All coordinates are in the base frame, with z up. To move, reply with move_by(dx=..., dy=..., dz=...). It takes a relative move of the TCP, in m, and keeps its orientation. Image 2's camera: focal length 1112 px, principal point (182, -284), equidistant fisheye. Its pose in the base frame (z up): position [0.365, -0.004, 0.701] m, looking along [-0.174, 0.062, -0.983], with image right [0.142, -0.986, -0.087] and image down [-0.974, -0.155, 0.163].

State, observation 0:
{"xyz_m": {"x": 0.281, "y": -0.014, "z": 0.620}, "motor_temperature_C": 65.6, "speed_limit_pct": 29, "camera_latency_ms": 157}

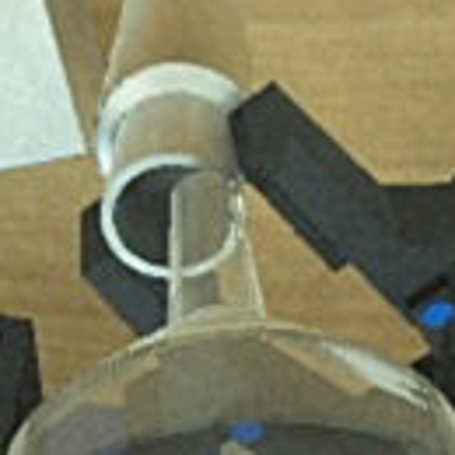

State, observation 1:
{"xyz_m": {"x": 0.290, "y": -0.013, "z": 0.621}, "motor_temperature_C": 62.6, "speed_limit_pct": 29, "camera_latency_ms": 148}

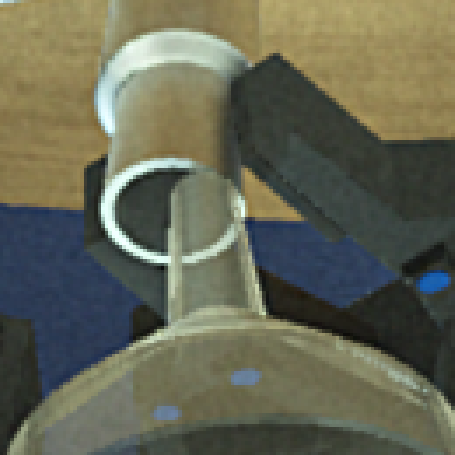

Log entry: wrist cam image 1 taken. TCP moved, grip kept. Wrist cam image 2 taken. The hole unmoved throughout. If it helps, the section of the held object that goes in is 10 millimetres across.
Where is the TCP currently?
{"x": 0.290, "y": -0.013, "z": 0.621}
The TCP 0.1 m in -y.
move_by(dx=0.000, dy=-0.100, dz=0.000)
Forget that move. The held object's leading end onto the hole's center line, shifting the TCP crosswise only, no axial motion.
move_by(dx=-0.004, dy=0.003, dz=0.000)
